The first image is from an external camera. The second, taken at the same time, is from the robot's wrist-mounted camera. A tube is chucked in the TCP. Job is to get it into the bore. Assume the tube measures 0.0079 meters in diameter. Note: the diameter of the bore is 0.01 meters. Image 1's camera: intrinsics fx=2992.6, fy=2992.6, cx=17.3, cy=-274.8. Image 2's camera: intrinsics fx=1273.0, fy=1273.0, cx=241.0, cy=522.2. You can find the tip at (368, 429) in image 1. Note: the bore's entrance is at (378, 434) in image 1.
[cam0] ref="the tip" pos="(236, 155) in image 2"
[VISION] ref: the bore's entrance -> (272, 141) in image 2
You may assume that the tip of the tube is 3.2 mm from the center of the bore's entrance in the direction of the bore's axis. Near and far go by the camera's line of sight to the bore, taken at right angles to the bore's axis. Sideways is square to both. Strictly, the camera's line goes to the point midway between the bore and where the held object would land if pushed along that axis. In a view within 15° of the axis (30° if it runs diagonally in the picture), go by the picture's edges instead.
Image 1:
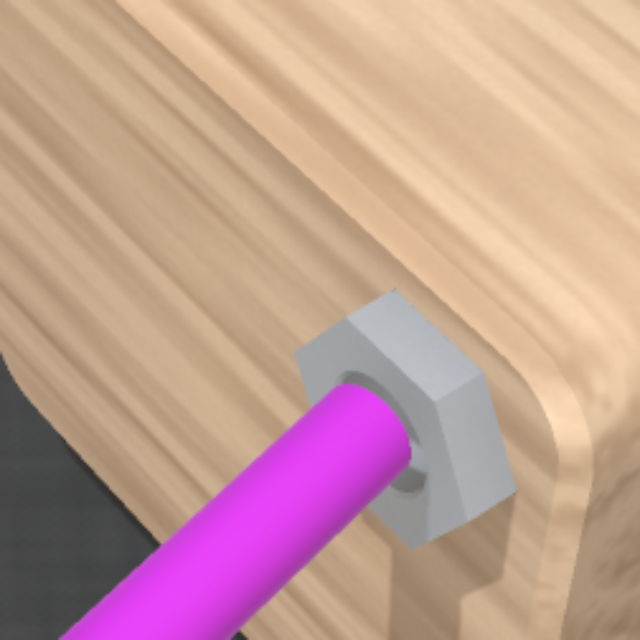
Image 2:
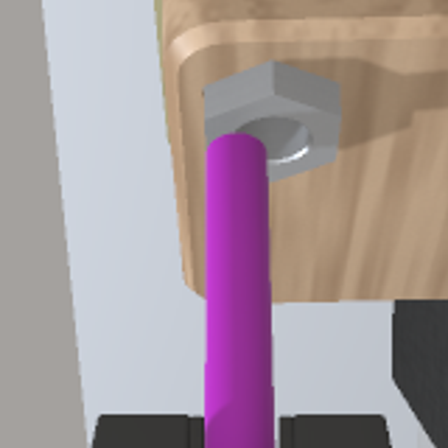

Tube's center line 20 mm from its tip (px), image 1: (198, 589)
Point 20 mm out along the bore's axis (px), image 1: (173, 558)
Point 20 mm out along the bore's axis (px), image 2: (277, 279)
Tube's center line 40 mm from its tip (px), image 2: (239, 417)
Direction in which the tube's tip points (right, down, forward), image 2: [-0.01, -0.88, 0.48]
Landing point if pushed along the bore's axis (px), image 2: (236, 133)
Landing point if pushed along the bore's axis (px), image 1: (400, 409)
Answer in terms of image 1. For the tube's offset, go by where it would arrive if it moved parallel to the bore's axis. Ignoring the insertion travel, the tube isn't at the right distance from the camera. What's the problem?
It's too close to the camera.
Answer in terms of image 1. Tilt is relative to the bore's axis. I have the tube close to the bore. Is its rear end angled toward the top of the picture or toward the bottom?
Bottom
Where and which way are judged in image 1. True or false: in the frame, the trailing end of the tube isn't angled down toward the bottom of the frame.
False
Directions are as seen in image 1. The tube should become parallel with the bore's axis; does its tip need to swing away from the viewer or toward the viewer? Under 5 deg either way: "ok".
Toward
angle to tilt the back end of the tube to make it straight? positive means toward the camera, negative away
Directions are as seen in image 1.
-7°
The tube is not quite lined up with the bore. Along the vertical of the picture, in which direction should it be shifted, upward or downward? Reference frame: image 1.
Downward
